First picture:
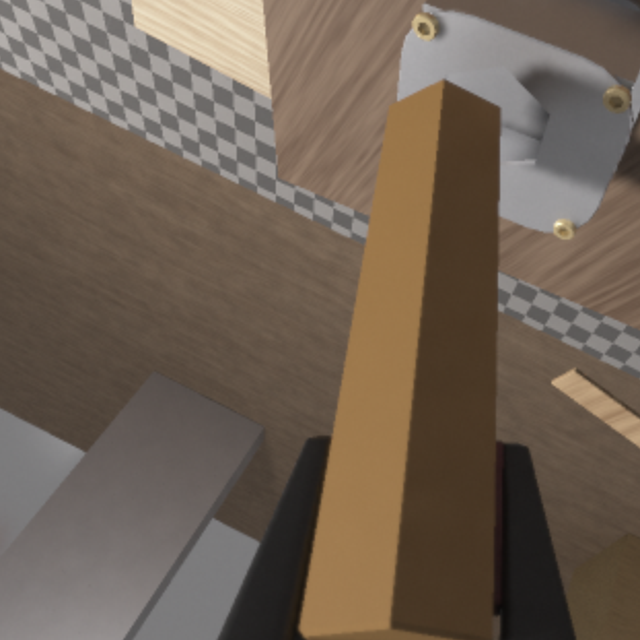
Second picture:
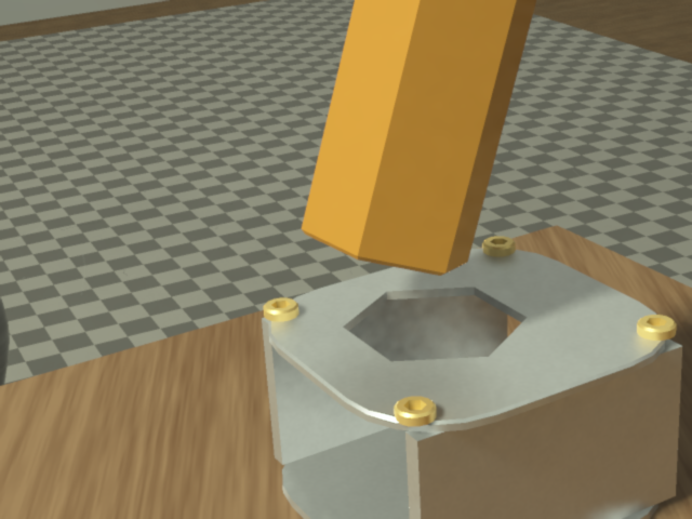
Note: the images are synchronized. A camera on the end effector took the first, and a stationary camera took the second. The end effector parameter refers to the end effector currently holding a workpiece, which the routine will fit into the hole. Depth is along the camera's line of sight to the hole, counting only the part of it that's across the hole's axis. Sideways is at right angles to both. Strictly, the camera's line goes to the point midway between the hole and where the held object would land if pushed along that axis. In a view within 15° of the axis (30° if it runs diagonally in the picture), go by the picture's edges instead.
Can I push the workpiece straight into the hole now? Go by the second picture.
Not yet. Swing the workpiece's back end 16° left and 11° to the near side, pivoting on its leading end. Turn it 9° clockwise, as seen from its back end. Move the workpiece 7.2 mm right. Then push it straight in.
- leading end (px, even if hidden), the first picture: (446, 130)
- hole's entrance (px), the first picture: (491, 120)
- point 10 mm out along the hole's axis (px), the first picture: (475, 145)
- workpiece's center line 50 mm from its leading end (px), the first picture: (429, 321)
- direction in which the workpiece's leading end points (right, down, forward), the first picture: [0.05, -0.79, 0.61]
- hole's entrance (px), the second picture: (434, 322)
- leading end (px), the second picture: (384, 250)
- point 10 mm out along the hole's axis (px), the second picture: (432, 263)
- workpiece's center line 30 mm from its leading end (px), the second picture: (433, 55)
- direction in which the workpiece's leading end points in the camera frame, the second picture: [-0.23, 0.95, 0.21]
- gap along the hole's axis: 12.6 mm
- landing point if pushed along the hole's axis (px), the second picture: (388, 325)
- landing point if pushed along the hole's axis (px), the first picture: (468, 97)
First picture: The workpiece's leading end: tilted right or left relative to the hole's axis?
left
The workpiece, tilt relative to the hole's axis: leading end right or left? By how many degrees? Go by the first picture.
left, 19°
